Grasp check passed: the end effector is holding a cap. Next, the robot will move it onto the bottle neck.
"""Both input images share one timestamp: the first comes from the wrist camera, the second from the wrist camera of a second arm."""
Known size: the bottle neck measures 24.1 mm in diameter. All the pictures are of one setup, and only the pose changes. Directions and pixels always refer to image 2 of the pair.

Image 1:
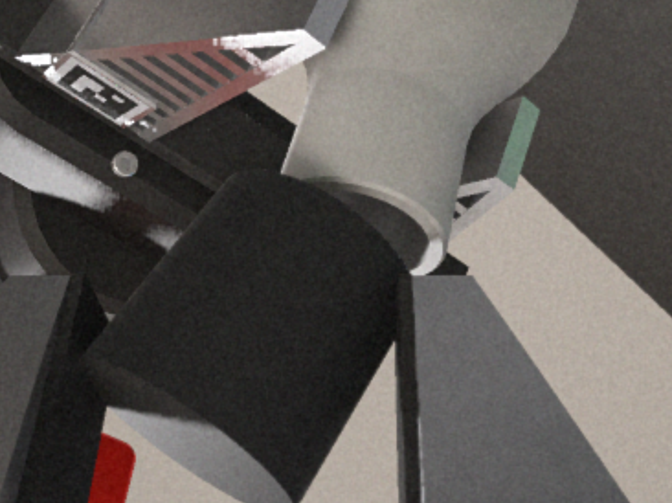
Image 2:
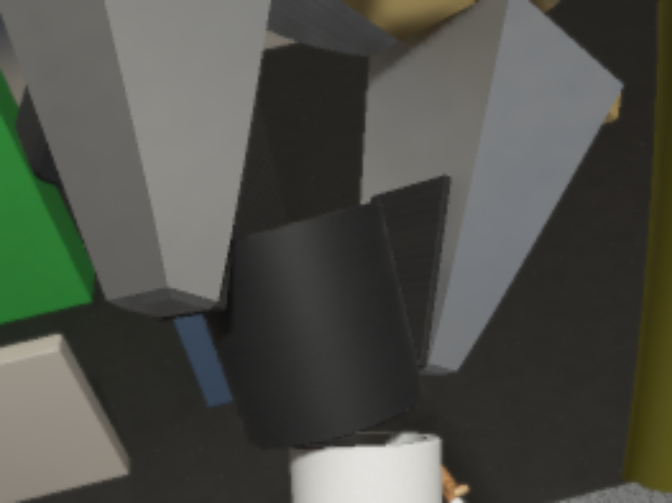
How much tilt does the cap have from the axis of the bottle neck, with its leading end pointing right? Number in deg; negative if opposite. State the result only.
+13

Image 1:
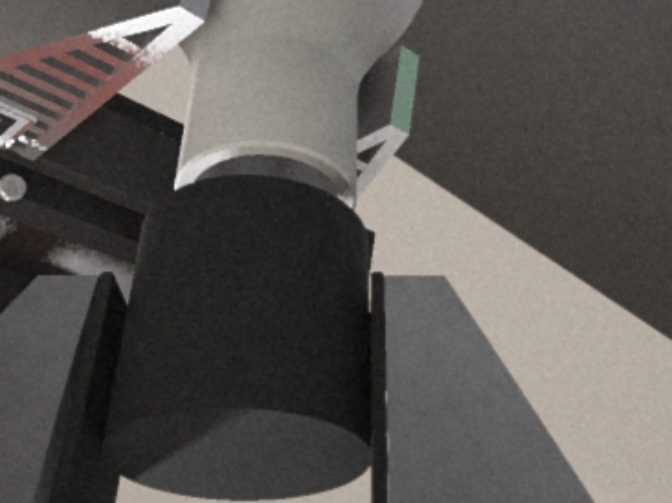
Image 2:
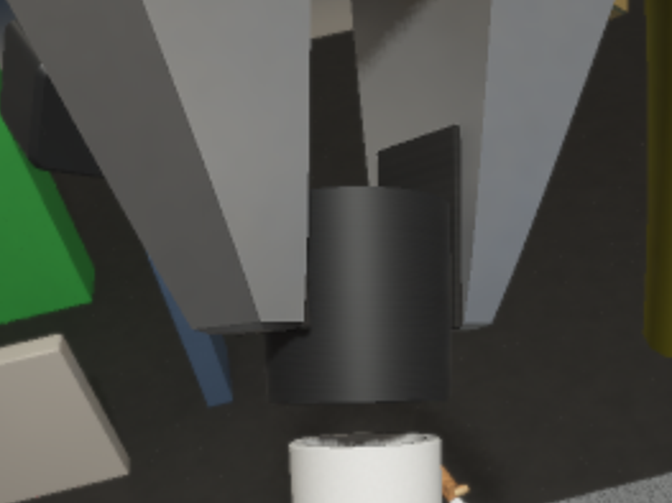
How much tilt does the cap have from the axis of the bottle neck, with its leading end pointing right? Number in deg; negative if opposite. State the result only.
0

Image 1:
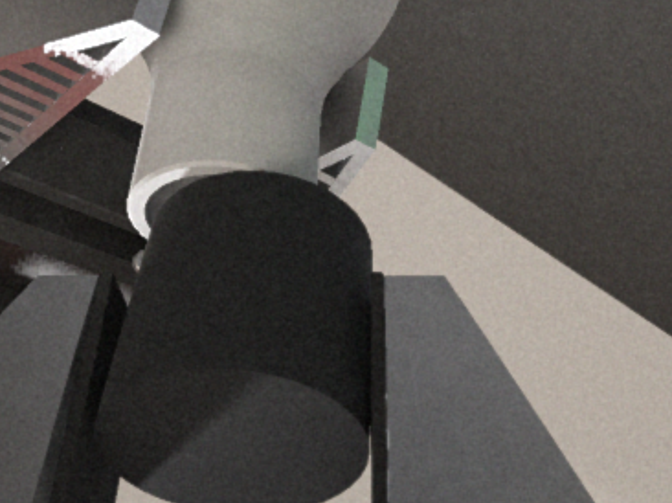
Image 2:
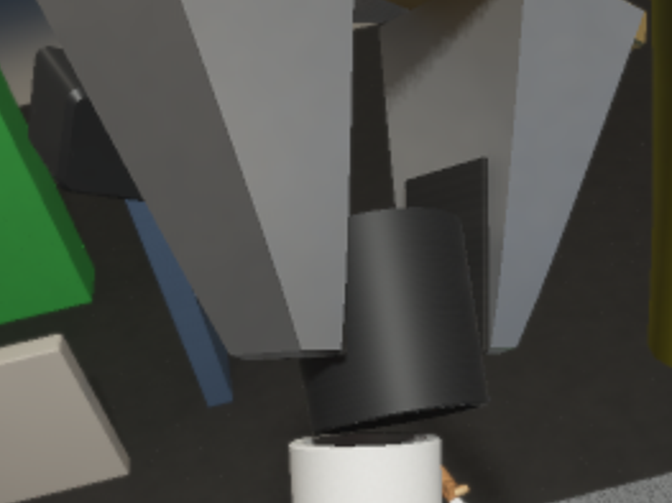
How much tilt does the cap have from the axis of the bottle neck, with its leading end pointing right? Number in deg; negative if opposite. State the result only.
+8

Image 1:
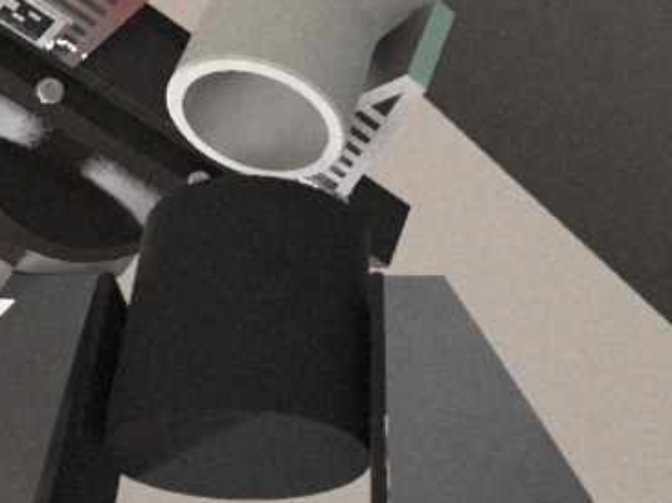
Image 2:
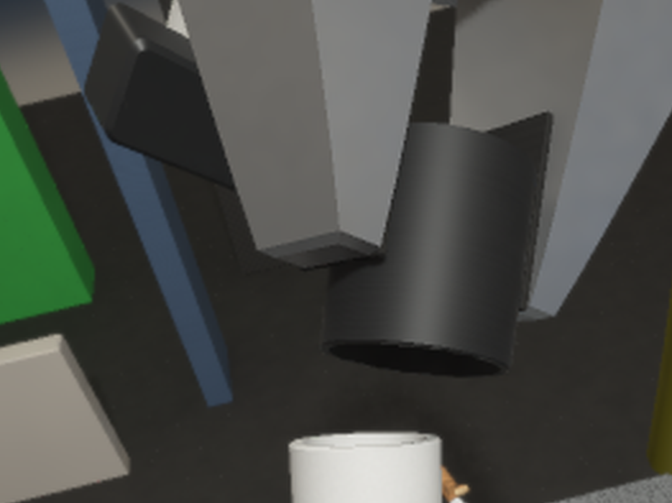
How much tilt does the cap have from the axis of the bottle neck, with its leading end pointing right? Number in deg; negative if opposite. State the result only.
-9

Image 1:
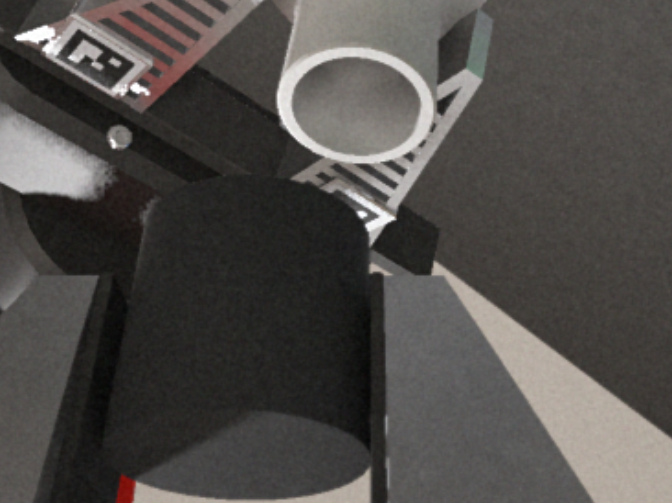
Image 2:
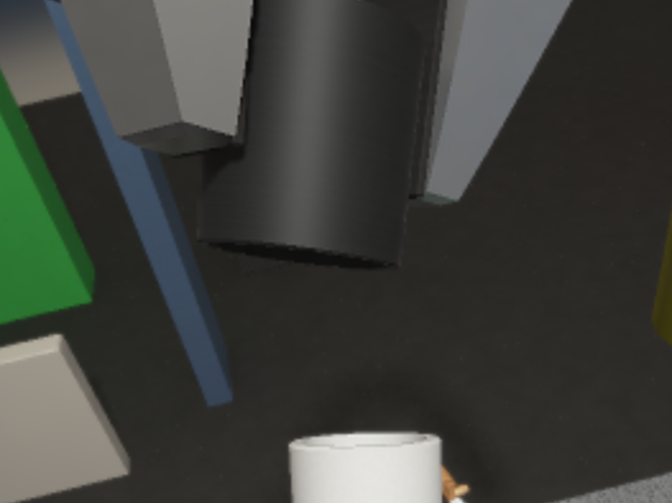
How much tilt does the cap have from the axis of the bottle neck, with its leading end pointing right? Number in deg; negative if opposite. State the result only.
-8
